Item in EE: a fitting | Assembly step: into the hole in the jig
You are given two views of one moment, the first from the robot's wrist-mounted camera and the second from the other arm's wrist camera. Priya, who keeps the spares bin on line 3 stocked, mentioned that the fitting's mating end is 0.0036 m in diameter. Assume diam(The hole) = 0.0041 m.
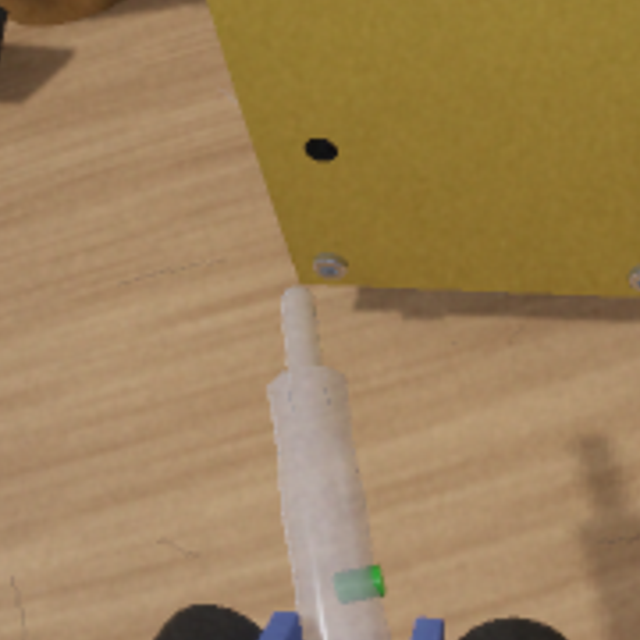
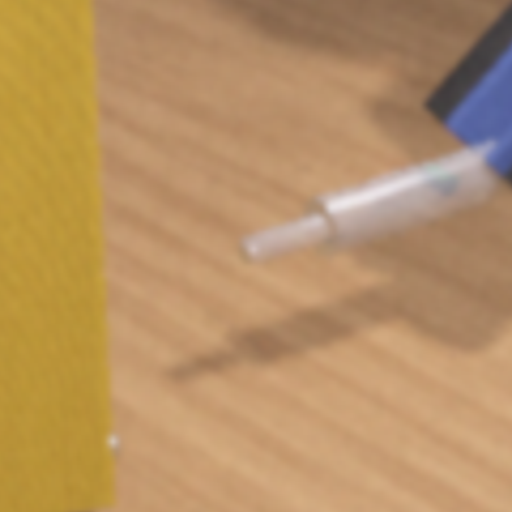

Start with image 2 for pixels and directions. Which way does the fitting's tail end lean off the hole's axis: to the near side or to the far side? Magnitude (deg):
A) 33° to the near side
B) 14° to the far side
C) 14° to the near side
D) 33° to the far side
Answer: B
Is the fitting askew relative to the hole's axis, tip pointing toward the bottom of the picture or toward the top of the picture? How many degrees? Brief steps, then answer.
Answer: Tip at (243, 253)
30 mm back along its center line: (438, 190)
If it were straight, that would be at (471, 219)
The difference has a component of 33.9 px toward the top of the picture
At about 7.86 px/mm, that's 33.9 / 7.86 = 4.3 mm
Its tail end leans asin(4.3 / 30) = 8° that way, so its tip points toward the bottom of the picture
=> down, 8°
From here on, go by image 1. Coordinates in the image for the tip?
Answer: (296, 293)
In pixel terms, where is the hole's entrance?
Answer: (320, 150)
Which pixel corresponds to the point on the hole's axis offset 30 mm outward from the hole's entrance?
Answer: (266, 377)
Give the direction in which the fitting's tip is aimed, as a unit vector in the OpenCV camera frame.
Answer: [-0.24, -0.79, 0.57]
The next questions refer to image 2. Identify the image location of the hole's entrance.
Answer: (90, 274)
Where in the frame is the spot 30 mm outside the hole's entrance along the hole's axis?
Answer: (327, 239)
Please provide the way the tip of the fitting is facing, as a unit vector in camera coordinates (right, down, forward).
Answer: [-0.84, 0.27, -0.46]
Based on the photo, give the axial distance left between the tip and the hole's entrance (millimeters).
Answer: 19.5 mm
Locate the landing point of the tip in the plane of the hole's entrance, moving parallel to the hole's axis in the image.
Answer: (88, 276)
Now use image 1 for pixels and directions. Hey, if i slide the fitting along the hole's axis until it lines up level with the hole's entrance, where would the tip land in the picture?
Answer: (330, 154)
